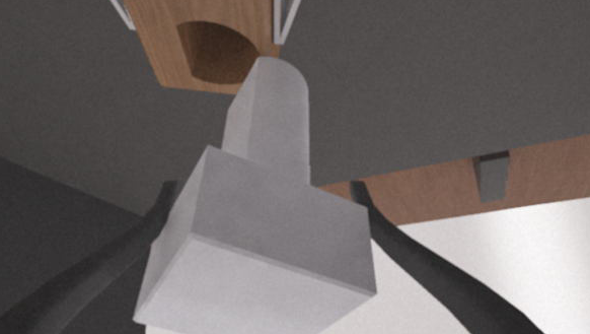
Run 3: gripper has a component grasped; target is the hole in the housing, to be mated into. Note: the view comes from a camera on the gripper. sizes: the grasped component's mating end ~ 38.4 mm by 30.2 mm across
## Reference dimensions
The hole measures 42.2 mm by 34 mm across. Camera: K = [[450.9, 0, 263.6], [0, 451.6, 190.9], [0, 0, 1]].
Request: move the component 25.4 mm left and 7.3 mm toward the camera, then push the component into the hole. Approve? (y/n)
No. Swing the component's tail end 21 degrees away from the camera, pivoting on its tip. Roll it 27 degrees counterclockwise, as seen from its tail end. Then make that move, and slide it straight in.
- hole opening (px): [213, 56]
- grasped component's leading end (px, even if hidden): [264, 93]
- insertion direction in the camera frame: [0.15, -0.92, 0.35]
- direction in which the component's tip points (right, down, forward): [0.06, -0.75, 0.66]
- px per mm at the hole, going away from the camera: 1.4
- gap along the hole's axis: 7.8 mm
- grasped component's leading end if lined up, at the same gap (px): [209, 71]
